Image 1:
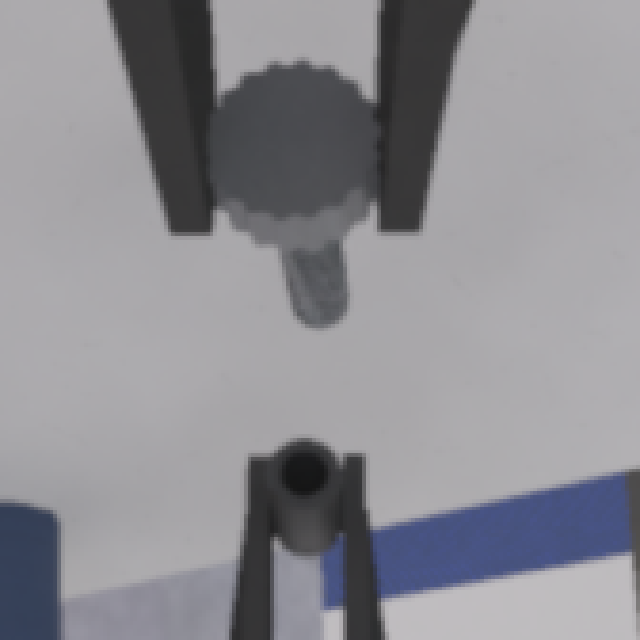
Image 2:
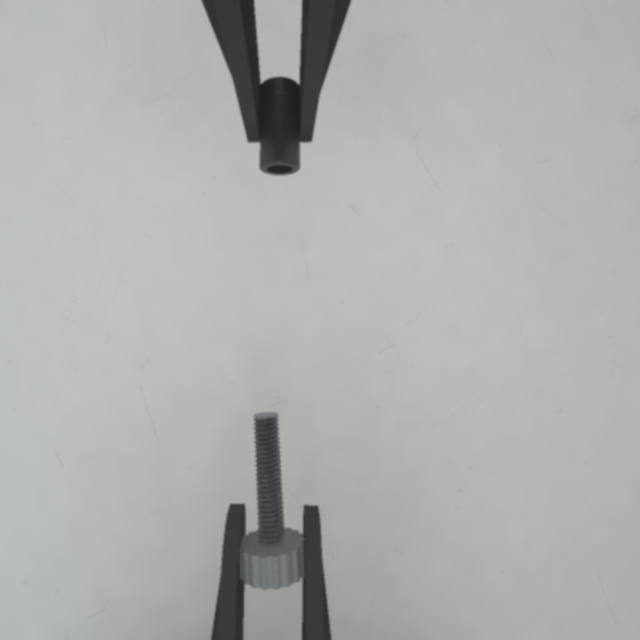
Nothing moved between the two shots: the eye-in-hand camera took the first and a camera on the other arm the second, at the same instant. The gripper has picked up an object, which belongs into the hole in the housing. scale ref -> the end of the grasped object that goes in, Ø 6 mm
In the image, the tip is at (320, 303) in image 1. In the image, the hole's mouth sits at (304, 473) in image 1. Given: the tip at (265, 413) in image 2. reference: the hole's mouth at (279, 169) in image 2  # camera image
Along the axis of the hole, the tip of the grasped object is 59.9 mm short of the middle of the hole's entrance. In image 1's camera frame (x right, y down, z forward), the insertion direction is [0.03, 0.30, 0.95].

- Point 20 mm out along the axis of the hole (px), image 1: (300, 421)
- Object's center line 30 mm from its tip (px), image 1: (293, 146)
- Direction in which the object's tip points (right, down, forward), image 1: [0.09, 0.27, 0.96]
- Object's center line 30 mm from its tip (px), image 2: (273, 564)
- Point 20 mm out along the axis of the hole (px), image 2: (279, 244)
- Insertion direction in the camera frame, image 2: [0.00, -0.98, 0.21]
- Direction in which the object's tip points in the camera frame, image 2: [-0.06, -0.97, 0.23]
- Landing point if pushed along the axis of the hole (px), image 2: (267, 165)
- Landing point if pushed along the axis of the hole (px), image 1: (327, 494)
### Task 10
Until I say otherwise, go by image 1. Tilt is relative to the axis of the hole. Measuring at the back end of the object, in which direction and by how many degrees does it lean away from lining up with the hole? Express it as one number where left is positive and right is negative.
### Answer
+3°
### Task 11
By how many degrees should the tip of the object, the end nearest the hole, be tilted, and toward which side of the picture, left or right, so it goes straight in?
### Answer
3° to the left
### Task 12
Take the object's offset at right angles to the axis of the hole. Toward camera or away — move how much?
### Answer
3 mm away from the camera.
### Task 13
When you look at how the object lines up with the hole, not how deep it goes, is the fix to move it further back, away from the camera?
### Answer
Yes
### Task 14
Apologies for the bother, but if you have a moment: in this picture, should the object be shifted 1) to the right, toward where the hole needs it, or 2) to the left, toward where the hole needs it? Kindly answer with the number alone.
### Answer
2
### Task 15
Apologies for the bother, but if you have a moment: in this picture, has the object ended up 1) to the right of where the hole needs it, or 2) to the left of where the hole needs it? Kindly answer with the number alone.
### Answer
1
